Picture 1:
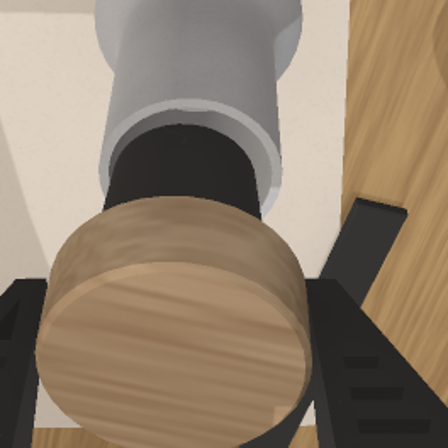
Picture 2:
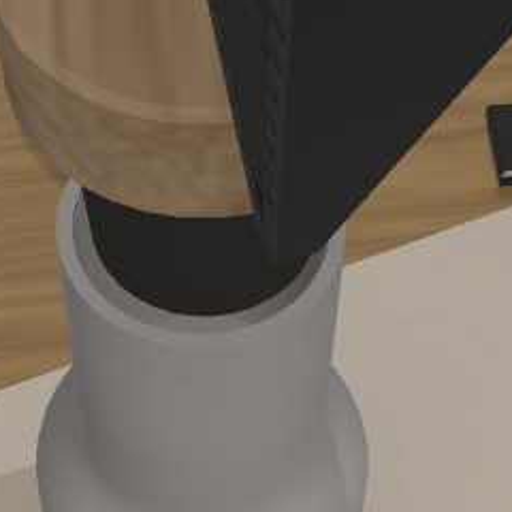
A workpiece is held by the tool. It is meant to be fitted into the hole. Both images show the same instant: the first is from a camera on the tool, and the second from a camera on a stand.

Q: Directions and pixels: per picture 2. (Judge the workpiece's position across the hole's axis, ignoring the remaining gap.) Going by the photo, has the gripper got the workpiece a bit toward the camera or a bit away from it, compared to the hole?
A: A bit toward the camera, 1 mm.
